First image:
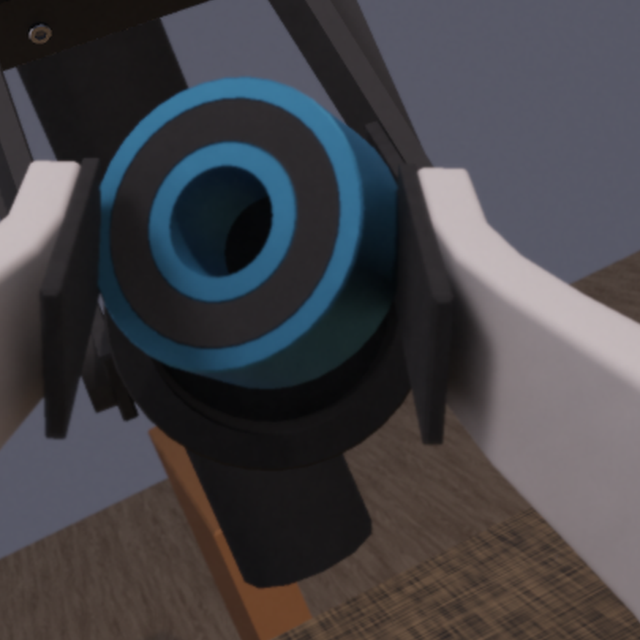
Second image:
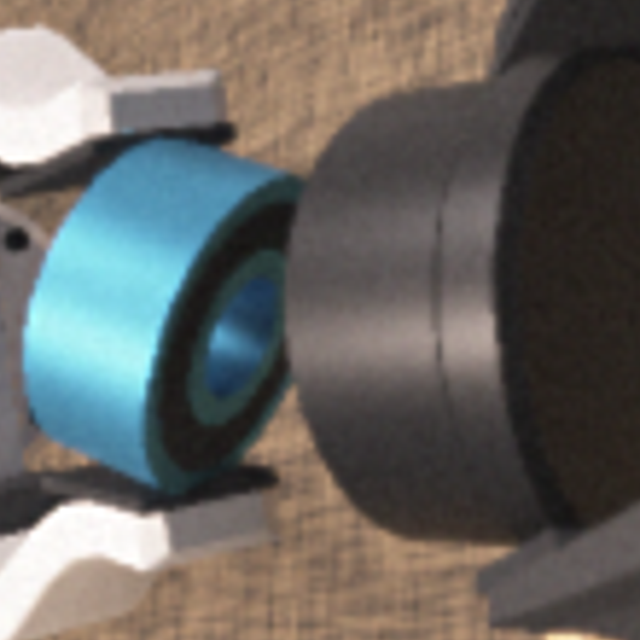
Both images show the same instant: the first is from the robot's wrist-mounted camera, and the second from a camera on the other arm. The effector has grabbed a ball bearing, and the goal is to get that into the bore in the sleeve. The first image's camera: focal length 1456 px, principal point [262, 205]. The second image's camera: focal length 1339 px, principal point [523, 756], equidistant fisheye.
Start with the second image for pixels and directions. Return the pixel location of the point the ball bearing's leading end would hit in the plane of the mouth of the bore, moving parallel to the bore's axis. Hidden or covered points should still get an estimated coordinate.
[384, 327]
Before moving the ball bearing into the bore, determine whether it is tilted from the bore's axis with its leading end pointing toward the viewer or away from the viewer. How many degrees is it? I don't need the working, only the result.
away, 15.0°
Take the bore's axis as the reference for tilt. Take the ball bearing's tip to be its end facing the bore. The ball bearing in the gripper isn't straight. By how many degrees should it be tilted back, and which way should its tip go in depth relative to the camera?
15.0°, tip toward the camera
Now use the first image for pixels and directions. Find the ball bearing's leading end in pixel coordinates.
[272, 247]
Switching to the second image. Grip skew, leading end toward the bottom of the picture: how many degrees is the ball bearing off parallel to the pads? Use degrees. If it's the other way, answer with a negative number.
25.5
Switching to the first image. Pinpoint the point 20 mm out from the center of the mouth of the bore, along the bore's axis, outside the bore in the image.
[269, 312]
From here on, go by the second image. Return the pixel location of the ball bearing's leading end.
[242, 337]
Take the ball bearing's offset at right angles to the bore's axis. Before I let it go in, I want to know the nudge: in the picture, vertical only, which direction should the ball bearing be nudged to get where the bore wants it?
Up
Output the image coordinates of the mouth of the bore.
[432, 316]
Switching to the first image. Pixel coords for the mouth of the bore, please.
[269, 304]
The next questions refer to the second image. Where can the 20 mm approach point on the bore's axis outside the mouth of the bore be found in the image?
[281, 327]
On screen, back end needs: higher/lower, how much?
Lower, 23.9°
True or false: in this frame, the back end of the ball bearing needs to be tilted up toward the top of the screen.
False
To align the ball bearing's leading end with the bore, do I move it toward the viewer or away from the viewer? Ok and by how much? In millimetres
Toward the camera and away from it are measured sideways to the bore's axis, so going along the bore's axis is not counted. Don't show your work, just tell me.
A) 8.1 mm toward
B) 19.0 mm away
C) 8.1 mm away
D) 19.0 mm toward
C
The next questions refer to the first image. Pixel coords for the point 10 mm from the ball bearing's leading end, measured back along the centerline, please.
[238, 230]
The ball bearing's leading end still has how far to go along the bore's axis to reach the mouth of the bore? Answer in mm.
18.4 mm
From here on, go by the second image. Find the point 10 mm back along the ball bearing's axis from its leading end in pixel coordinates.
[164, 307]
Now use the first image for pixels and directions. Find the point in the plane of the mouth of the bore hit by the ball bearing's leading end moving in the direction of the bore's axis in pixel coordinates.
[271, 246]
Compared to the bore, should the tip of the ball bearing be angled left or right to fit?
Left.
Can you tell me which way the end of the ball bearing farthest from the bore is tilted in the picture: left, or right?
Left
